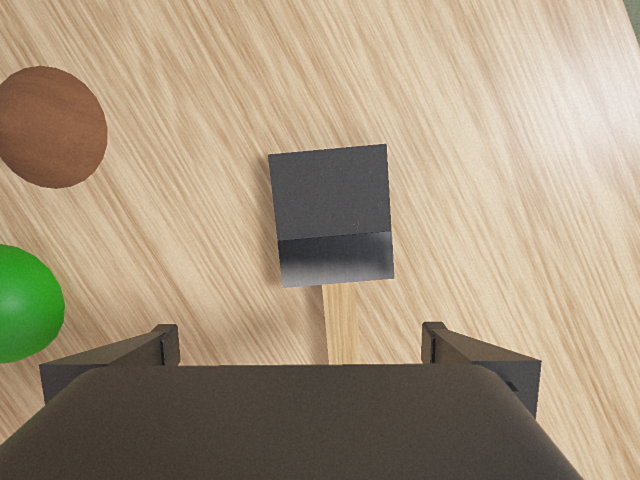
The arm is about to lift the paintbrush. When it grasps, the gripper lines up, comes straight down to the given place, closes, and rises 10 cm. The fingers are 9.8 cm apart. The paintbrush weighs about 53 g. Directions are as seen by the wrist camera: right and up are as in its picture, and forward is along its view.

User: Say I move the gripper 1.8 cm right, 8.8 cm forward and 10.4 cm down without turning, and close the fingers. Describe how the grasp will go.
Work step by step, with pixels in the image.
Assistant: Open fingertips: (256, 475) and (415, 474)
Their height above the table: 0.5 cm
Way in: clear.
Between the pads: nothing. They close 0.5 cm to the side of it.
Answer: The fingers miss it, and close on air.

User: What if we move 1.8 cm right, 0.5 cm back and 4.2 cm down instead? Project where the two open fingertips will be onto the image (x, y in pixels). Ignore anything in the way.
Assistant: (221, 453) and (469, 452)

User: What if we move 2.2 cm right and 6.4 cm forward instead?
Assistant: (257, 314) and (432, 313)

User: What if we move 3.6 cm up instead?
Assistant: (179, 255) and (421, 253)

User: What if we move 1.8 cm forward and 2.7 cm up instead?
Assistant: (193, 273) and (411, 271)

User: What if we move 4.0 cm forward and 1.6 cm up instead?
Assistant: (206, 290) and (401, 288)

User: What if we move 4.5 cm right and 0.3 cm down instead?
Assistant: (289, 350) and (531, 348)

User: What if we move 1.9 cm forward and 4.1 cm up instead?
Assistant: (194, 242) and (410, 239)

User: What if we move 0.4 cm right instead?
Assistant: (188, 343) and (430, 341)
